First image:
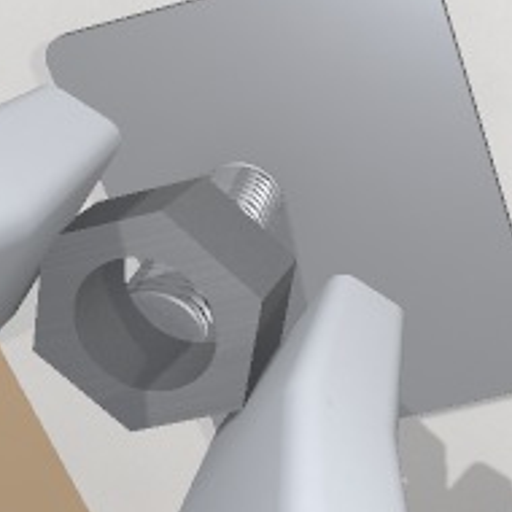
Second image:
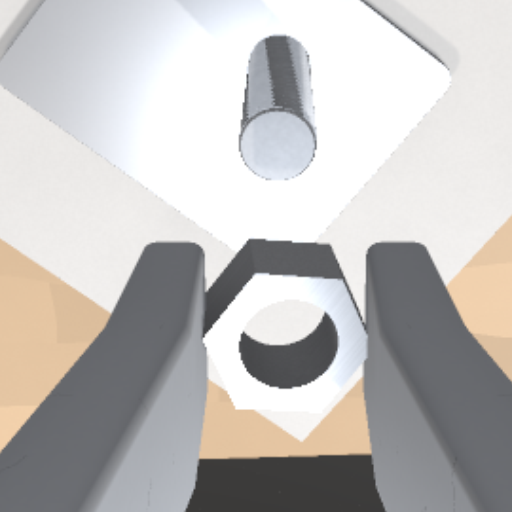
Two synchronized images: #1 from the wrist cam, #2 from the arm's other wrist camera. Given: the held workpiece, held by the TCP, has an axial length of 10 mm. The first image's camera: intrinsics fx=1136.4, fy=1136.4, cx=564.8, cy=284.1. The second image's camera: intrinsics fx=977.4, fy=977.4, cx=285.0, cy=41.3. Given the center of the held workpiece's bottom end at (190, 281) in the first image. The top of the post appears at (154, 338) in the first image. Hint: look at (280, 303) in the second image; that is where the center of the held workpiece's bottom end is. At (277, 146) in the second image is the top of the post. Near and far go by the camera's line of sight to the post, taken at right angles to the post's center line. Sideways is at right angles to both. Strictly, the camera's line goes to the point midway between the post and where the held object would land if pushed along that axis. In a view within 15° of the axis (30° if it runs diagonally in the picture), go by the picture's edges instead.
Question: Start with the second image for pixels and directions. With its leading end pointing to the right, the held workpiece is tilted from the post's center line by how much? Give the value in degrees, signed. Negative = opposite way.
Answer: -6
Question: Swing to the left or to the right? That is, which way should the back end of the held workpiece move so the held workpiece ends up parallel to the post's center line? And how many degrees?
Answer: 6 deg left
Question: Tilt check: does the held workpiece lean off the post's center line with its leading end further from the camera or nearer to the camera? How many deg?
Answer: 1 deg further
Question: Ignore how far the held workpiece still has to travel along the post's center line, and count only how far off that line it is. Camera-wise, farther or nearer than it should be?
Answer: Farther
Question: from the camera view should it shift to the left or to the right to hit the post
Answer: to the left
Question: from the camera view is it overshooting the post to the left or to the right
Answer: to the right
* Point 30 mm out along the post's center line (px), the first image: (49, 500)
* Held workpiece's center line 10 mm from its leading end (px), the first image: (146, 325)
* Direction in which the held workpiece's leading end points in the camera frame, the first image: [0.08, -0.38, 0.92]
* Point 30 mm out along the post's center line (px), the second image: (275, 239)
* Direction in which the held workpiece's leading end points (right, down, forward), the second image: [-0.11, -0.25, 0.96]
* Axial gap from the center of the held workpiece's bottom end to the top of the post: 14.7 mm
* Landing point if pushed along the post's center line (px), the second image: (280, 253)
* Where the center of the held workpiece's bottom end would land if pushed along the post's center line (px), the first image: (229, 221)
